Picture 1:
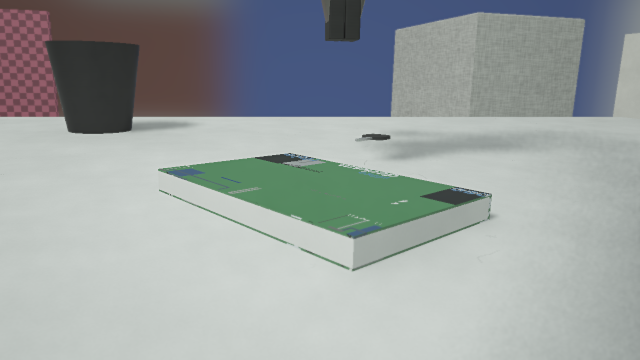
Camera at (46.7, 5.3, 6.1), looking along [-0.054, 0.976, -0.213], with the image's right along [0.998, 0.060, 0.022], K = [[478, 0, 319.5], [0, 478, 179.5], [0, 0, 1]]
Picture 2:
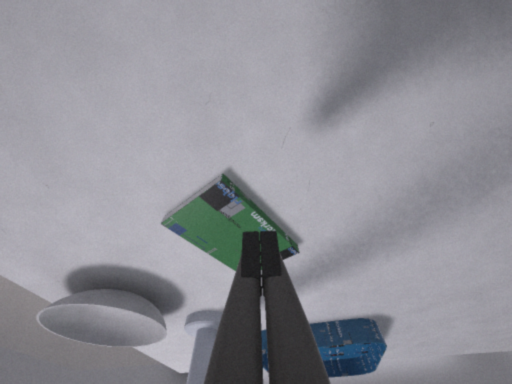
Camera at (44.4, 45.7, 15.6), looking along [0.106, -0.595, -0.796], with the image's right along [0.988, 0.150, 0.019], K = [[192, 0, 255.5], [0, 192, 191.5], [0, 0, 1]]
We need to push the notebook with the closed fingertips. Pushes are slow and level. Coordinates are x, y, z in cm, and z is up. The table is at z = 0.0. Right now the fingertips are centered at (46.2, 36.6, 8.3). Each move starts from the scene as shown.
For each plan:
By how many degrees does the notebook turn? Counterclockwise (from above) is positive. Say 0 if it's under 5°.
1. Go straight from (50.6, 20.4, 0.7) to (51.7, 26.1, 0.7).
19
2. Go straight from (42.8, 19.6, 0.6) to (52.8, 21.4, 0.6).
24
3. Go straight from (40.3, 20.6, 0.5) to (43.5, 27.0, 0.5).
-11
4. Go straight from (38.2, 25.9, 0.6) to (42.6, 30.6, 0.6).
-32
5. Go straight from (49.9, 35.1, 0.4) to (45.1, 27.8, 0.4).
0
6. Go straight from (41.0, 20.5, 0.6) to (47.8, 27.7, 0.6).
37
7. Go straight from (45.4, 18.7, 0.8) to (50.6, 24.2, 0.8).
35
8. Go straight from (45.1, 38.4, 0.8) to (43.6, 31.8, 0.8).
21
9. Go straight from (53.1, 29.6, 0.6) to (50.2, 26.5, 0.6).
-16
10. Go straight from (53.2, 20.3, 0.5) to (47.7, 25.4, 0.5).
0
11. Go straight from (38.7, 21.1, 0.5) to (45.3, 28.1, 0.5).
0
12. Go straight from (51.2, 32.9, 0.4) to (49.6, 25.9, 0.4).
-26
